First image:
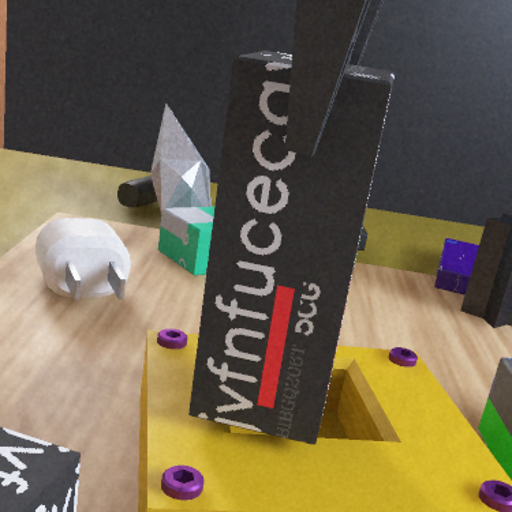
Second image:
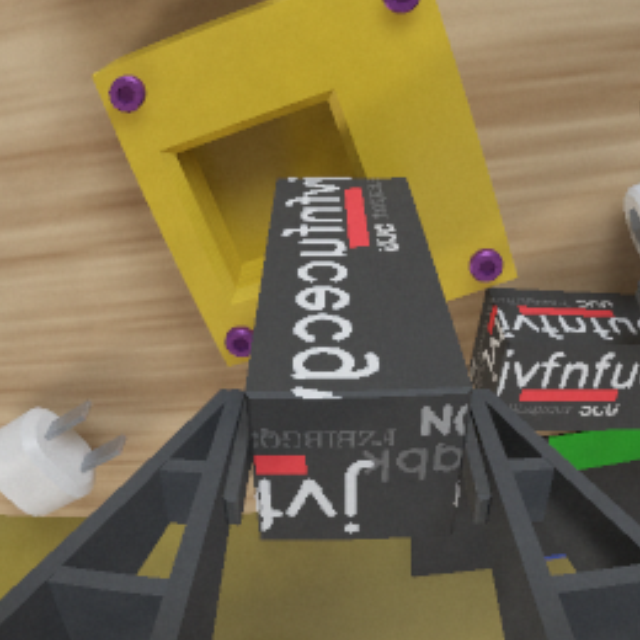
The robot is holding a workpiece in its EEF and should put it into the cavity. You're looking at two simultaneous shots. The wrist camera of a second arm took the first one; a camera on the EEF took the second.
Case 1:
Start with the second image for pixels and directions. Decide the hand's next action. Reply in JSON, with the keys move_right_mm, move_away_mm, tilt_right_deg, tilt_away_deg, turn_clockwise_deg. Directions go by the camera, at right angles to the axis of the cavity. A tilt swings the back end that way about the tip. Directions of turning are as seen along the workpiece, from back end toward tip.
{"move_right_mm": -12.2, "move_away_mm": -4.6, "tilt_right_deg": -1, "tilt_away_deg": 0, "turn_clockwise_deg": -19}
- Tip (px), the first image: x=263, y=400
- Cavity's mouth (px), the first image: x=297, y=390
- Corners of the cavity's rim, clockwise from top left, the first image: x=218, y=351, x=348, y=361, x=388, y=435, x=233, y=426
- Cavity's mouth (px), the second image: x=278, y=203
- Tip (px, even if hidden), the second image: x=341, y=236
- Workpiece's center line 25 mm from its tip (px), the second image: x=346, y=304
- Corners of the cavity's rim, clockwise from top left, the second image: x=173, y=157, x=327, y=102, x=381, y=248, x=235, y=294
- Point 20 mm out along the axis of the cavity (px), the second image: x=270, y=250
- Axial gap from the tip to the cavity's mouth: 3 mm
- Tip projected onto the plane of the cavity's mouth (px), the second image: x=341, y=230
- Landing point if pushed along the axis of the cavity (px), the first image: x=261, y=412
